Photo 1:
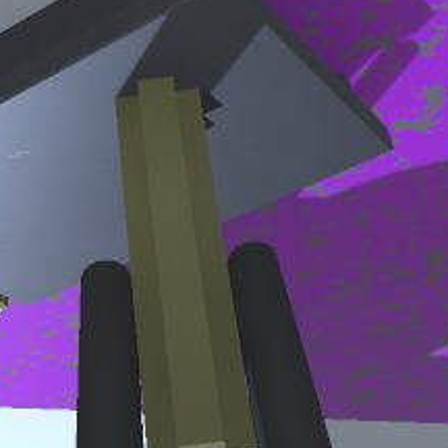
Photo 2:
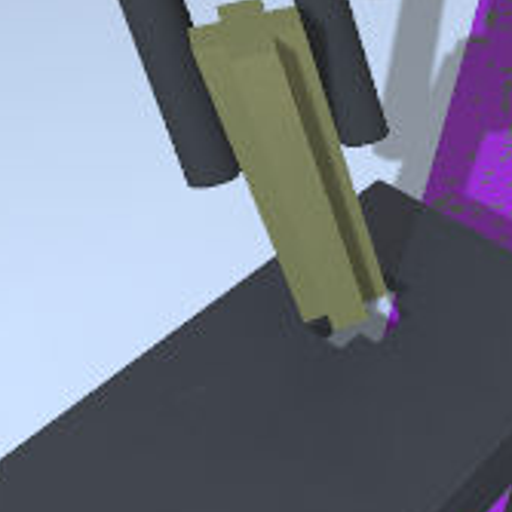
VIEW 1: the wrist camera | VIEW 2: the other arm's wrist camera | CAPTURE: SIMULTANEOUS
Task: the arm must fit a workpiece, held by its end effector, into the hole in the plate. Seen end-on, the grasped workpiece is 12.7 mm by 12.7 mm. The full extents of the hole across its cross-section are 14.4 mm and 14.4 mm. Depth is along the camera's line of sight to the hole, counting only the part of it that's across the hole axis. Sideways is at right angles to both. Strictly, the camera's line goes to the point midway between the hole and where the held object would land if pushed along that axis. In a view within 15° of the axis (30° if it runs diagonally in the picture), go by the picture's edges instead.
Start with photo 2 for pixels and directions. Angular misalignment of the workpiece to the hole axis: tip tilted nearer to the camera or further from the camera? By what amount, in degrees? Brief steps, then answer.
If it were straight, the workpiece would be seen about 43° from end-on
It's seen about 43° from end-on
Its rear end leans 43 - 43 = 0°
Answer: 0°

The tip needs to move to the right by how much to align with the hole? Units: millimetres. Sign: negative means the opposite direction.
1.9

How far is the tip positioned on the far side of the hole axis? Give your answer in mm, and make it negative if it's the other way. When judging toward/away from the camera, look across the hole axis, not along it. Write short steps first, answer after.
Photo 2: tip at [343, 296], hole at [361, 307]
Photo 1: tip at [158, 103], hole at [172, 114]
Let g be the gap along the axis, d the offset away from photo 2's camera, and s the offset to the right in photo 2
s ≈ -1.9 mm
In photo 2 it looks 2.6 mm out along the axis: 0.67 g + 0.74 d + 0.01 s = 2.6
In photo 1 it looks -1.9 mm out along the axis: 0.81 g - 0.58 d - 0.01 s = -1.9
Solving: g = 0.1 mm, d = 3.4 mm
Answer: 3.4

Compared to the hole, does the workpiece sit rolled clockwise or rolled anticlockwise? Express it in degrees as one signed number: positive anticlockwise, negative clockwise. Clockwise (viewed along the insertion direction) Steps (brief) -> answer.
Across its tip, its midline runs from [301, 310] to [384, 283]
Matched to the hole, that would run from [310, 322] to [374, 271]
So it's rolled about 31° clockwise
Answer: -31
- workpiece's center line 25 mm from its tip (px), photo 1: [176, 250]
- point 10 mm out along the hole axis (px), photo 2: [346, 265]
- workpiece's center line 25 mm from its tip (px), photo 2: [302, 184]
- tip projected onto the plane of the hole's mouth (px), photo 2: [343, 297]
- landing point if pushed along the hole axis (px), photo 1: [157, 102]

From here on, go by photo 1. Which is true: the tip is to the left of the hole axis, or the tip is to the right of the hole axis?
left

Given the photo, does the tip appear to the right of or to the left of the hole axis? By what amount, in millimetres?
2.0 mm left
